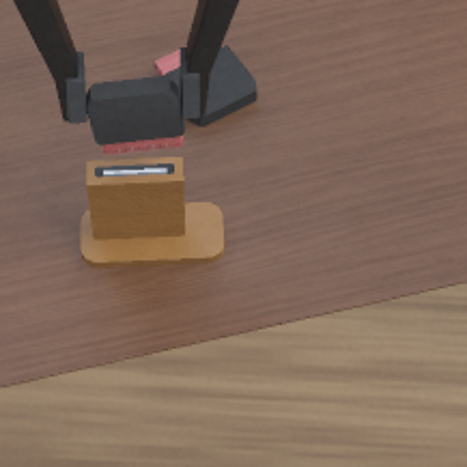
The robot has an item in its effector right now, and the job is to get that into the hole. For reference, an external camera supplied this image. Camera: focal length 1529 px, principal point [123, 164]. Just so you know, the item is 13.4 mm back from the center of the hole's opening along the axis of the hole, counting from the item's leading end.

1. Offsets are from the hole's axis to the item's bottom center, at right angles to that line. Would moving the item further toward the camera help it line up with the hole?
Yes

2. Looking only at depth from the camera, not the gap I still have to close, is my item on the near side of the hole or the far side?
It's on the far side.

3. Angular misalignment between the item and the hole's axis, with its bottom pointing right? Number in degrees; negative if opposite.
+5

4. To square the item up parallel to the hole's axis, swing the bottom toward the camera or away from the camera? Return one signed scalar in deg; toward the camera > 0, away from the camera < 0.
+1

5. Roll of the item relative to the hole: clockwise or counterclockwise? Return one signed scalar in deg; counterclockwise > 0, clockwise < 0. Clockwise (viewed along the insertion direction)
+1

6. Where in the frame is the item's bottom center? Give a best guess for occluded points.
[143, 145]

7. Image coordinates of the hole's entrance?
[134, 170]

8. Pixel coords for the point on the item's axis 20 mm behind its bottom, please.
[136, 118]

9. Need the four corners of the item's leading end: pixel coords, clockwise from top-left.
[103, 145], [183, 136], [183, 146], [103, 155]

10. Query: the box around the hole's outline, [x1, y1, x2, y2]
[94, 163, 174, 177]

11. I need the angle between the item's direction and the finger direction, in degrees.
14

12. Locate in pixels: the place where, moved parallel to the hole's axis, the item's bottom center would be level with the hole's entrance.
[144, 164]

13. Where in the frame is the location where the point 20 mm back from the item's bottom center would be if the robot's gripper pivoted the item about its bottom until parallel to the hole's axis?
[141, 117]
